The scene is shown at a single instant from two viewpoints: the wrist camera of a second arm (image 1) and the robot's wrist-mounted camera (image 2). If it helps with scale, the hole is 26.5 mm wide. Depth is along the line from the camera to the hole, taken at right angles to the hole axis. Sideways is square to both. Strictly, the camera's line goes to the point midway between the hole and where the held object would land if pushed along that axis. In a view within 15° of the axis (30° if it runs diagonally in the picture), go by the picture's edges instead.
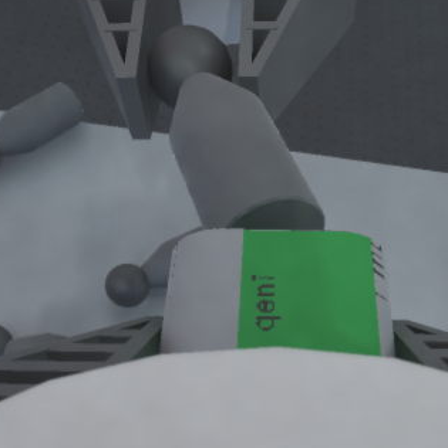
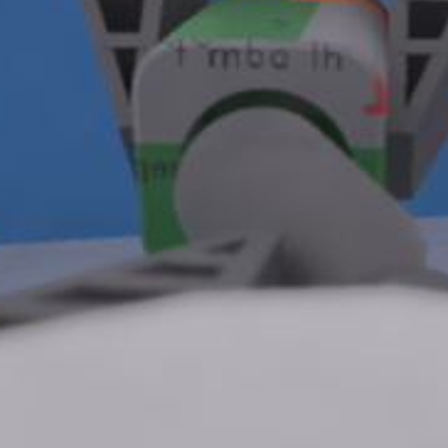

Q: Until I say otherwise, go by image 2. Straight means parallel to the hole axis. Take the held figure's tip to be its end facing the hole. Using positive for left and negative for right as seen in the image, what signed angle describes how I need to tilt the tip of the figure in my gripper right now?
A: -19°
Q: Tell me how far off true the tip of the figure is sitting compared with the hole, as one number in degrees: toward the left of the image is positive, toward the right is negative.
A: 19°
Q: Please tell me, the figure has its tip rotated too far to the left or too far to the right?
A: Too far to the left.
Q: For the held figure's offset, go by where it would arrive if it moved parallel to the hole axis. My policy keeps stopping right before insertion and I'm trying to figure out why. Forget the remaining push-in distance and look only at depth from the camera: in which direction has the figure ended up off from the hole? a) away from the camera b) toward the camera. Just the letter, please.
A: b
